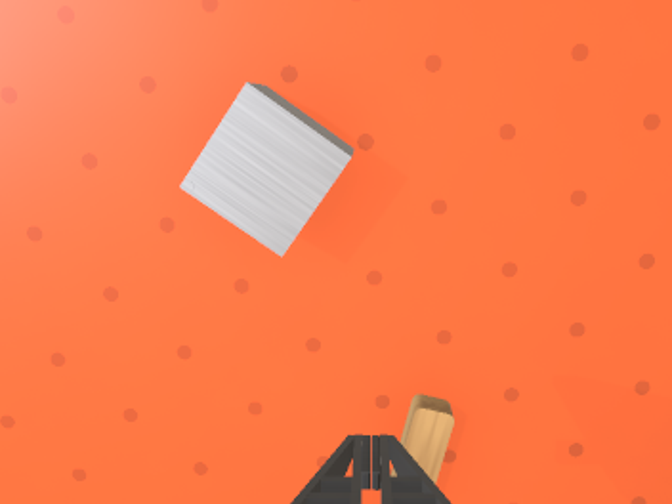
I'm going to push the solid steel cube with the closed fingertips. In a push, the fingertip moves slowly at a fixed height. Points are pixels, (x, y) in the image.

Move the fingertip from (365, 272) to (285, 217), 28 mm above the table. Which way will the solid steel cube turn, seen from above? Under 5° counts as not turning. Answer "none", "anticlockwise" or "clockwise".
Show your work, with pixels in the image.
In the image, it goes mostly left.
The center of mass is at (273, 166).
The push's line passes below the center of mass.
Pushing left, below the center of mass, turns it clockwise.
Answer: clockwise
